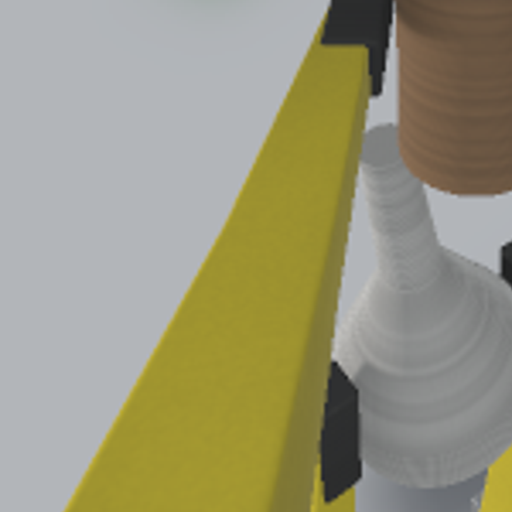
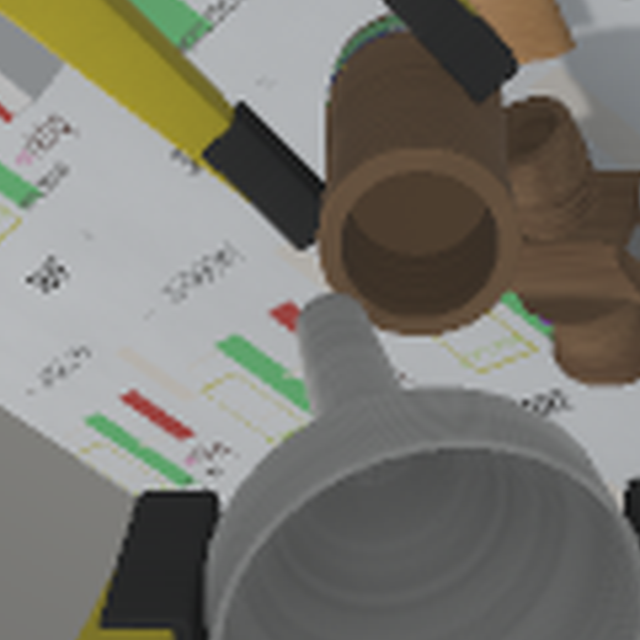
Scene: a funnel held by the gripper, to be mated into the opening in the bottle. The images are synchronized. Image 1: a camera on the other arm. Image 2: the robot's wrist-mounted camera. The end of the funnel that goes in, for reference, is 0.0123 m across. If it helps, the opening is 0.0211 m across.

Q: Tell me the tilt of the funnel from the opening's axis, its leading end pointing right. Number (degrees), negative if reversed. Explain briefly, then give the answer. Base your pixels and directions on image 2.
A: Leading end at [331, 326]
50 mm back along its center line: [402, 535]
If it were straight, that would be at [310, 538]
The difference has a component of 92.2 px right
At about 9.76 px/mm, that's 92.2 / 9.76 = 9.4 mm
Its tail end leans asin(9.4 / 50) = 11° that way, so its leading end points left
Answer: -11

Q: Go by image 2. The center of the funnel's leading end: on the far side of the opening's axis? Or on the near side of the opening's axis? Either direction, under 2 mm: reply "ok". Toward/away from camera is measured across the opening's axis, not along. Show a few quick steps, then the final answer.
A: Image 2: leading end at [331, 326], opening at [419, 246]
Image 1: leading end at [383, 144], opening at [475, 142]
Let g be the gap along the axis, d the offset away from image 2's camera, and s the offset to the right in image 2
s ≈ -11.4 mm
In image 2 it looks 10.4 mm out along the axis: 0.38 g + 0.92 d + 0.07 s = 10.4
In image 1 it looks 0.5 mm out along the axis: 0.78 g - 0.45 d - 0.44 s = 0.5
Solving: g = 1.0 mm, d = 11.8 mm
Answer: far side

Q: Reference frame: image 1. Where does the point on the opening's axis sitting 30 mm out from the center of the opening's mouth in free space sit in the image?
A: [473, 276]

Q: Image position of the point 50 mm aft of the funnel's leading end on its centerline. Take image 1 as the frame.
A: [425, 326]

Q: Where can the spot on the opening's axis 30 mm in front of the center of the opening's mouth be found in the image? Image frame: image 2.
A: [423, 347]

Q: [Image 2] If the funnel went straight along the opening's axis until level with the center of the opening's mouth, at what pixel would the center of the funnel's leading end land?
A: [331, 323]

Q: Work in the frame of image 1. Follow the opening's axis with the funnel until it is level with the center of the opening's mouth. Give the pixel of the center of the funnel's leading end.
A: [383, 139]
